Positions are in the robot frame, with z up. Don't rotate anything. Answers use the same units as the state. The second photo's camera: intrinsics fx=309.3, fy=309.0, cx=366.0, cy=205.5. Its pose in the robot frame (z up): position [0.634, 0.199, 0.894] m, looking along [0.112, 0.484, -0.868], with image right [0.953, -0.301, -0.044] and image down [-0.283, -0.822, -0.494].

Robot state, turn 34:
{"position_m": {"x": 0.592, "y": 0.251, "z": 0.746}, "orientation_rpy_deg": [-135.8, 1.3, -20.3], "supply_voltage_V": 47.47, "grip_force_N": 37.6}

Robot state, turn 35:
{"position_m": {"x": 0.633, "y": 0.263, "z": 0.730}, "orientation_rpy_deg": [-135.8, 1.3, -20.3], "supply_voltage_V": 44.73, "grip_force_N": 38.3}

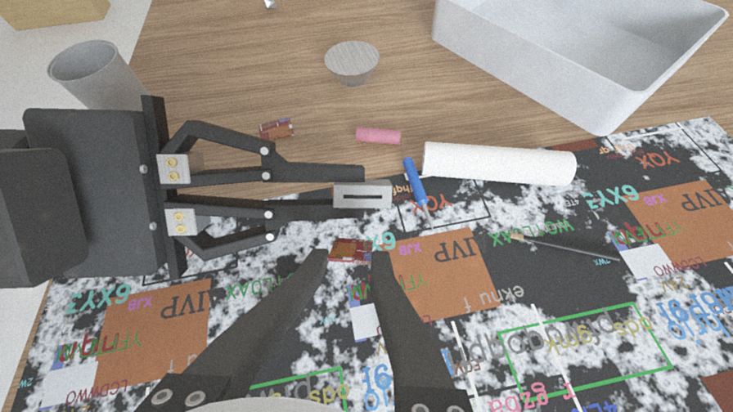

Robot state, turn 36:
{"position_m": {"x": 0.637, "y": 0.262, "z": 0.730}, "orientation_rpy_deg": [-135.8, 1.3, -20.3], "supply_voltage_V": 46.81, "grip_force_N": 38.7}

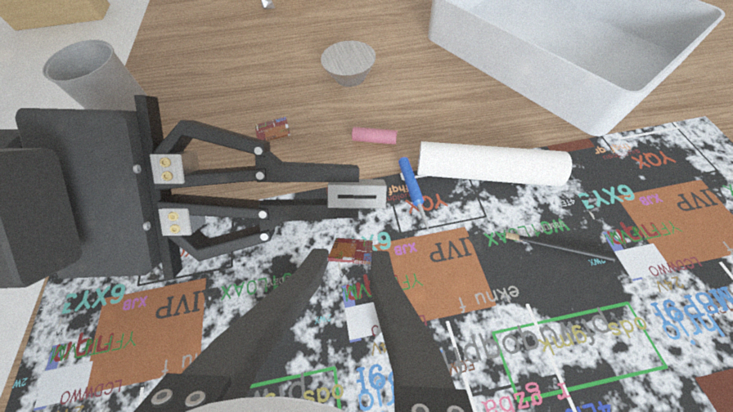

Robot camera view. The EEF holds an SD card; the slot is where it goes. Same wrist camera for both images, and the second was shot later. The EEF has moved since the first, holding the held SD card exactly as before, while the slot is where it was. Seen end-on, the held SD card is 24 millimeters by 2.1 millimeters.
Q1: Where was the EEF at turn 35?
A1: {"x": 0.633, "y": 0.263, "z": 0.730}
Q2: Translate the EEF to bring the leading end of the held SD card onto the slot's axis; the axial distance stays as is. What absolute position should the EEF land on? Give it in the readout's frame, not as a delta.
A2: {"x": 0.646, "y": 0.281, "z": 0.750}
